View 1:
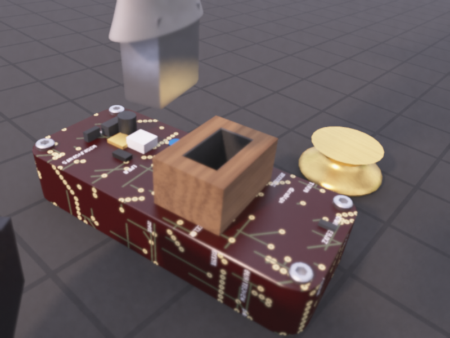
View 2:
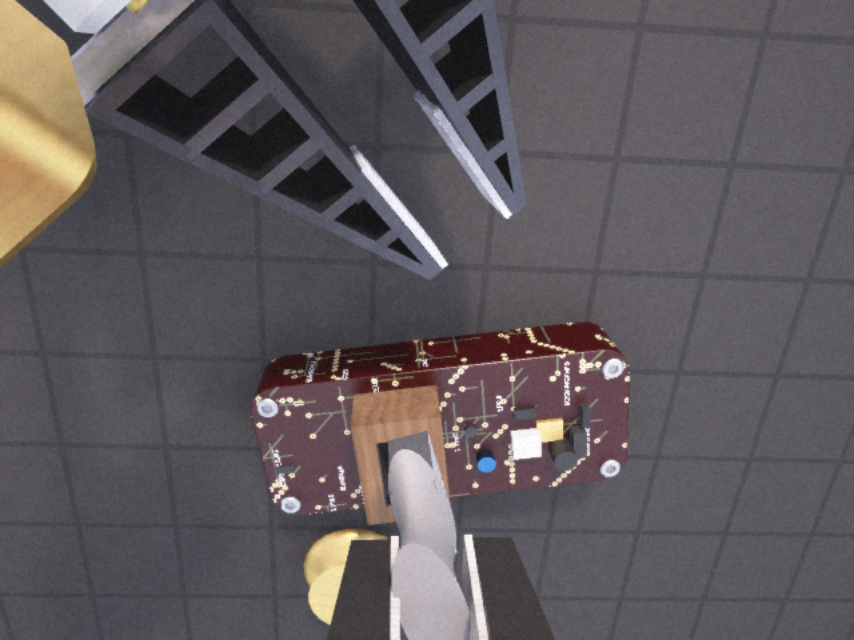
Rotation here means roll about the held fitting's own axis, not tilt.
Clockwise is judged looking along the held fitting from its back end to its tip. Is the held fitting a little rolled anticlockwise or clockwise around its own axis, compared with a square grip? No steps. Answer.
Anticlockwise
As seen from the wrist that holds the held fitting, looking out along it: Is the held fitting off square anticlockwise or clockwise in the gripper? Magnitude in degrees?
Anticlockwise, 15°
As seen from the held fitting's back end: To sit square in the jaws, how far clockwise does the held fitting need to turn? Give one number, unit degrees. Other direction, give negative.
+15
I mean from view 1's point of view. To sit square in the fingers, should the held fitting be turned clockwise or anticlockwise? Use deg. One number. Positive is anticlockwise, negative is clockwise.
-15
